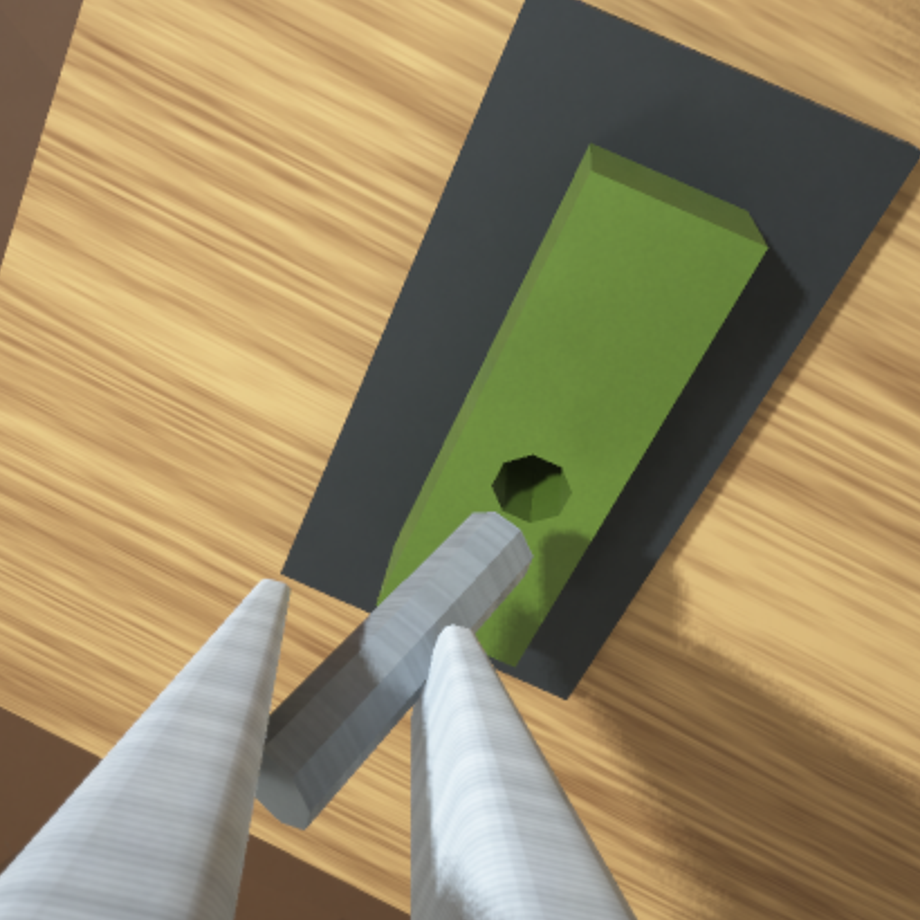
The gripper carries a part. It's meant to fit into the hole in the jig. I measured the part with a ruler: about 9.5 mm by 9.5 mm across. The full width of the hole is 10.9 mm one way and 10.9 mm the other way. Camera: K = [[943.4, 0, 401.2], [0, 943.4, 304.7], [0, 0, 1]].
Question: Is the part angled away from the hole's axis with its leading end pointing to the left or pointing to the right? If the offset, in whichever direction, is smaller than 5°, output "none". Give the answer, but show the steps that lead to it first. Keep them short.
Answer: Leading end at (498,544)
30 mm back along its center line: (348,704)
If it were straight, that would be at (474,725)
The difference has a component of 131.1 px to the left
At about 9.7 px/mm, that's 131.1 / 9.7 = 13.5 mm
Its rear end leans asin(13.5 / 30) = 27° that way, so its leading end points to the right
Final answer: right
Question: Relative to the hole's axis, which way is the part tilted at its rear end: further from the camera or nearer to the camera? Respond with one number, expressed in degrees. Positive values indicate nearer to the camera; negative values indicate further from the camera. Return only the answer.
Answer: -8
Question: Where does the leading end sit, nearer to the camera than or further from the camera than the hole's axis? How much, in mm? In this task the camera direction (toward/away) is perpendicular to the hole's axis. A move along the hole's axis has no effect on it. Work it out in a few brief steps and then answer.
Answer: Leading end at (498,544), hole at (531,489)
Gap along the axis ≈ 18.6 mm
Pushed straight in, it lands at (509,467)
Its miss has a component of 18.5 px nearer to the camera
Scale that way ≈ 5.83 px/mm
Offset = 18.5 / 5.83 = 3.2 mm
Final answer: 3.2 mm nearer
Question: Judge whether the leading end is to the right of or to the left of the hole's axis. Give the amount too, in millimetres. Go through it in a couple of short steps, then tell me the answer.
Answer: Leading end at (498,544), hole at (531,489)
Gap along the axis ≈ 18.6 mm
Pushed straight in, it lands at (509,467)
Its miss has a component of 24.7 px to the left
Scale that way ≈ 6.88 px/mm
Offset = 24.7 / 6.88 = 3.6 mm
Final answer: 3.6 mm left
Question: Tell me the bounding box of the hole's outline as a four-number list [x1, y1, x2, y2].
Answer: [493, 455, 570, 521]
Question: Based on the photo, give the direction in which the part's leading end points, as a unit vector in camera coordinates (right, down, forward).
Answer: [0.60, -0.40, 0.69]
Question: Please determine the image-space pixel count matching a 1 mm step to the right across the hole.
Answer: 6.9
